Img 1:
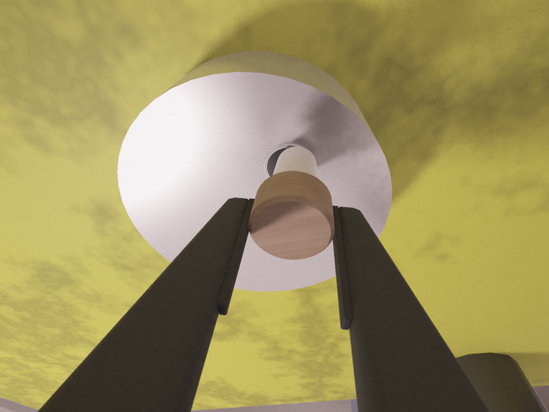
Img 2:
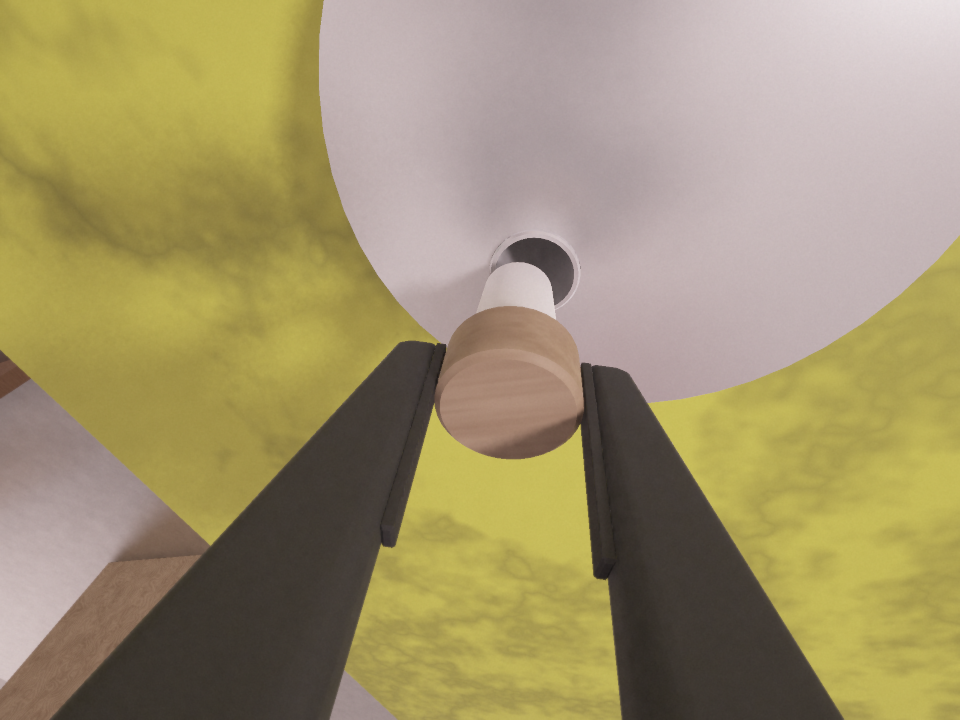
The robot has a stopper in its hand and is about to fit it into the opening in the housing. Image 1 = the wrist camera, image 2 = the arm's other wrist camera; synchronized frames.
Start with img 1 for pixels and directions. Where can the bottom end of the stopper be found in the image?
[296, 164]
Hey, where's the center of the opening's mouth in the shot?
[288, 167]
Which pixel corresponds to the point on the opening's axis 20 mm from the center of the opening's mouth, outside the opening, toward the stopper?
[287, 200]
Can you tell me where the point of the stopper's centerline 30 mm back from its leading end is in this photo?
[291, 219]
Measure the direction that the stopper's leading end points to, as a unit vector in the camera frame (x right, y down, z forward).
[0.11, -0.60, 0.79]
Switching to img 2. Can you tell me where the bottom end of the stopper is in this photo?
[517, 293]
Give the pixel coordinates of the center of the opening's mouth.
[533, 275]
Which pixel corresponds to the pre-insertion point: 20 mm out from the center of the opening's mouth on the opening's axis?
[526, 327]
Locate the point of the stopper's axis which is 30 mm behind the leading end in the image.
[509, 389]
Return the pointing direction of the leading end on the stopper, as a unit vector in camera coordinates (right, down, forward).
[0.11, -0.60, 0.79]
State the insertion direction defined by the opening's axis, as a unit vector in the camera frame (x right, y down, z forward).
[0.16, -0.58, 0.80]
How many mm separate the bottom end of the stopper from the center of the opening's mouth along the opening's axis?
2.8 mm
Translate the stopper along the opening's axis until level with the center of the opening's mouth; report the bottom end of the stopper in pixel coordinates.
[519, 287]
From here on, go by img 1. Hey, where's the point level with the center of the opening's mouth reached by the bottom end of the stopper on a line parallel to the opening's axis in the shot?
[296, 160]
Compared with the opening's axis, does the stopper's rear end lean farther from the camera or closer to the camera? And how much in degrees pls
closer, 1°
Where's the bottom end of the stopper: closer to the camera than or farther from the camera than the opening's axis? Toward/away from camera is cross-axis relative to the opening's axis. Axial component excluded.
closer
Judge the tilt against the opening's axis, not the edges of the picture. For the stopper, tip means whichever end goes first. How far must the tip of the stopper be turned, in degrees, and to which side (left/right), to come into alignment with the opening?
3 degrees, left
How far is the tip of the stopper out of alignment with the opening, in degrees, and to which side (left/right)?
3 degrees, right
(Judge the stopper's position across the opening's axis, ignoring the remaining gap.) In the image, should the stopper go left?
Yes
